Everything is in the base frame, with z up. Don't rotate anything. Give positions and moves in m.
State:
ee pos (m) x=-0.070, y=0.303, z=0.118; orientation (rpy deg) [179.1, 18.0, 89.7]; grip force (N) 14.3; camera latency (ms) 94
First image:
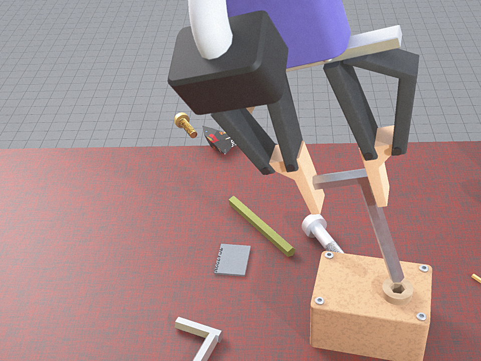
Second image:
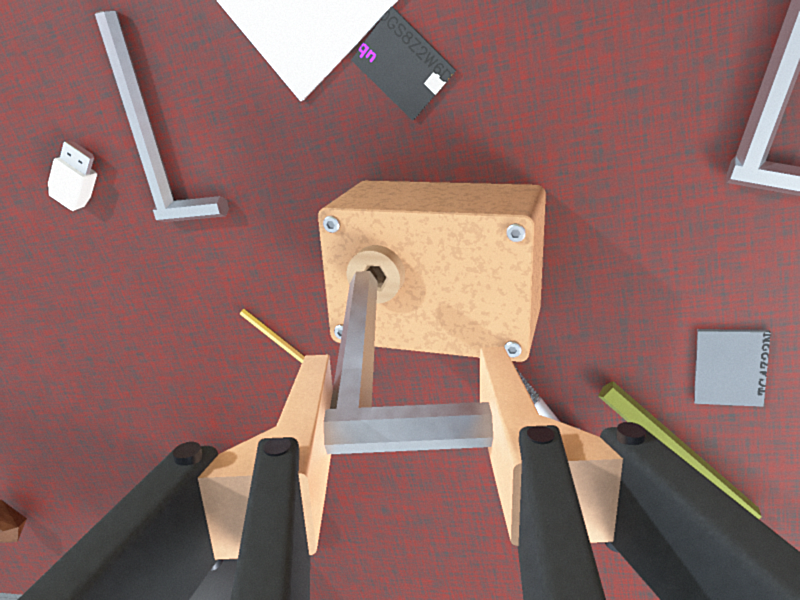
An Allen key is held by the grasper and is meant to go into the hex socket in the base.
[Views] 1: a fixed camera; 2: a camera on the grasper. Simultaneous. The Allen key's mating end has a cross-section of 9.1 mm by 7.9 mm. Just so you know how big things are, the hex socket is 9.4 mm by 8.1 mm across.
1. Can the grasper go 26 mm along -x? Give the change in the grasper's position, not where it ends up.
x=-0.026, y=0.000, z=0.000
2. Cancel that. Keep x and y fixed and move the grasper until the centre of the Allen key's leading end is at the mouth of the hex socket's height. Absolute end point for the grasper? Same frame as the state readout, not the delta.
x=-0.070, y=0.303, z=0.106
